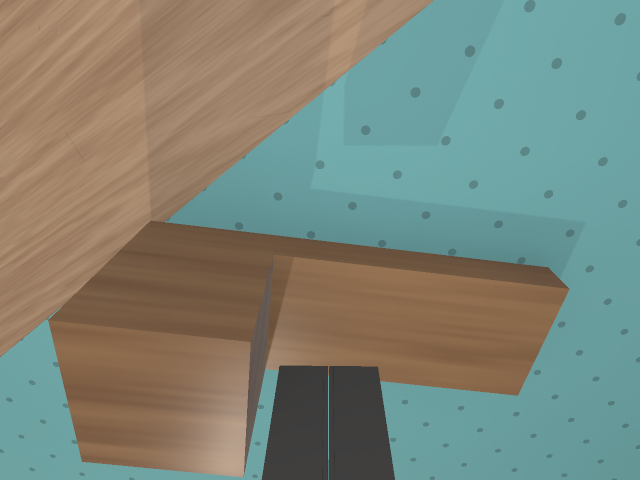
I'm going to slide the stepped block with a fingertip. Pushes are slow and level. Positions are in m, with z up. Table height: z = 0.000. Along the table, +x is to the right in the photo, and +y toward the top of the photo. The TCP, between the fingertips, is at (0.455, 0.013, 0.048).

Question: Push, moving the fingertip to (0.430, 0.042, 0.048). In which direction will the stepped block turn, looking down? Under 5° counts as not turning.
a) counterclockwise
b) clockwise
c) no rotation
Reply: a

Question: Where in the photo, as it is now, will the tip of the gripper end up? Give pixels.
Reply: (232, 301)

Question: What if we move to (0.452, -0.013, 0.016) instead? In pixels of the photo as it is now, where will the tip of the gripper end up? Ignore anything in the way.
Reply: (322, 368)

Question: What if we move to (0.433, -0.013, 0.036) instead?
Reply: (264, 413)
